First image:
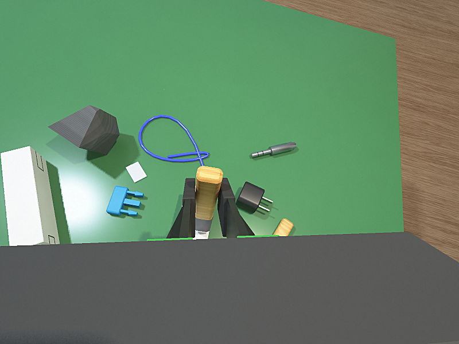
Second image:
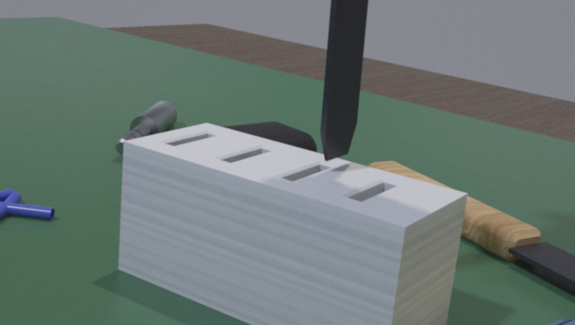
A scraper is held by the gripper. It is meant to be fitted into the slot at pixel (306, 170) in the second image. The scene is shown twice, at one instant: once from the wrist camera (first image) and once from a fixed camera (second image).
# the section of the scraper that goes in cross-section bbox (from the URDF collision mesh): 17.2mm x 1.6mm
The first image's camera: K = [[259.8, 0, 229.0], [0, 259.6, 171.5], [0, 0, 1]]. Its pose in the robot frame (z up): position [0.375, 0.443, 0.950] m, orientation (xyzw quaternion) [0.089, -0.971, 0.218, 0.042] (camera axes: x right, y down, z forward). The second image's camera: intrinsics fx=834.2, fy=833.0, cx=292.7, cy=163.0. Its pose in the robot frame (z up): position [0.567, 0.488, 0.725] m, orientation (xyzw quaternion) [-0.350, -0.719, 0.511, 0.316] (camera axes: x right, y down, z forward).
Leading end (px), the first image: [201, 231]
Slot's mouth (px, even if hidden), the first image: [193, 227]
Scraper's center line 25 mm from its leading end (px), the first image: [202, 224]
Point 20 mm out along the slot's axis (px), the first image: [193, 222]
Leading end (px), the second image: [336, 157]
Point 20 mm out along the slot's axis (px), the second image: [314, 95]
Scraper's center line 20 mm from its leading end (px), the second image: [343, 82]
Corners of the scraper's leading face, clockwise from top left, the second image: [324, 160], [345, 153], [347, 153], [327, 161]
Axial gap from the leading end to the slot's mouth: 2.9 mm
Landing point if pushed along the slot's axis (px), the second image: [335, 167]
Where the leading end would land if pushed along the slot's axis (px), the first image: [201, 231]

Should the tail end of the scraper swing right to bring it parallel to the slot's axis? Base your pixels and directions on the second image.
Yes

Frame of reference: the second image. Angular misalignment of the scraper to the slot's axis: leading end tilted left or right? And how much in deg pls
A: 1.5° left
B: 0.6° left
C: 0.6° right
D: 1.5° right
D

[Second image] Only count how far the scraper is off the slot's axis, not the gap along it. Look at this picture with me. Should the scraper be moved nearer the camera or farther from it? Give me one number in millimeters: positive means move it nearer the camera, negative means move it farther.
+6.0 mm

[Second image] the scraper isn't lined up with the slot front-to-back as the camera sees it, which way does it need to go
forward, toward the camera

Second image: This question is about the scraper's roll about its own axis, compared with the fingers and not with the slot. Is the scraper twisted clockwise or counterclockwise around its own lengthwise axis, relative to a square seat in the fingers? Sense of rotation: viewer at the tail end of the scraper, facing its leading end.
Clockwise

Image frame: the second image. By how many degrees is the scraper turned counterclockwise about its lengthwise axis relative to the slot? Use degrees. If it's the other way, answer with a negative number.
2.0
